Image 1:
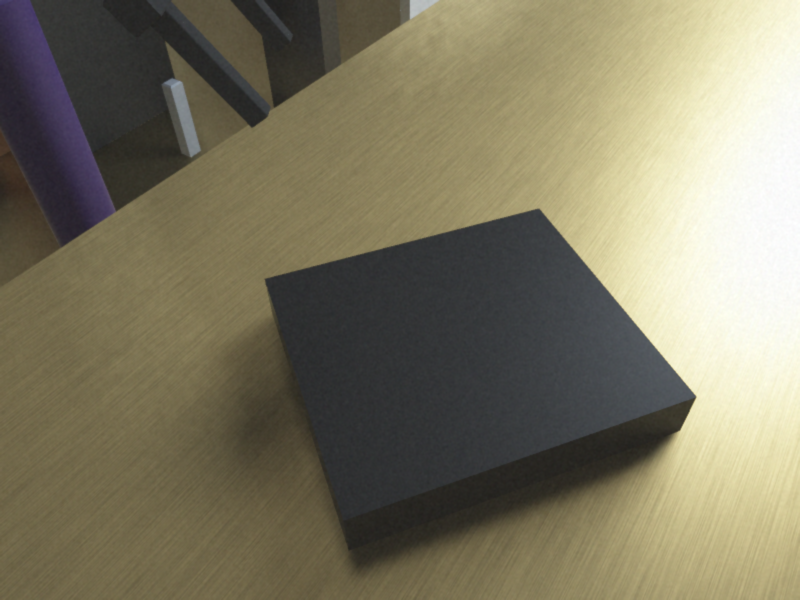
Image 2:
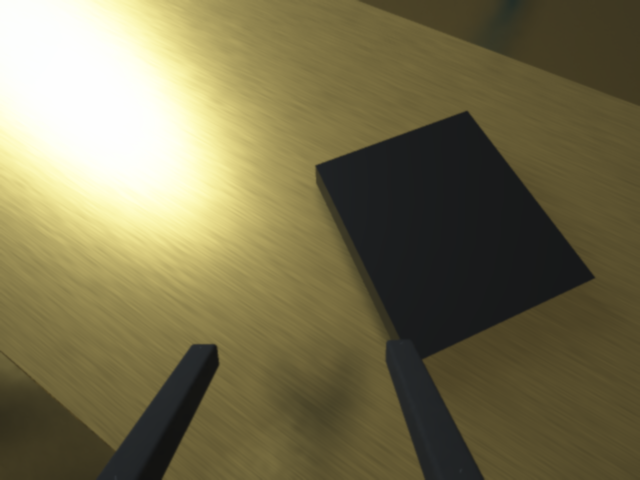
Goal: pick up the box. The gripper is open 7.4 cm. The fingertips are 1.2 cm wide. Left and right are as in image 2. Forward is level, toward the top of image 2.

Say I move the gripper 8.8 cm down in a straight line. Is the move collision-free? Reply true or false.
true
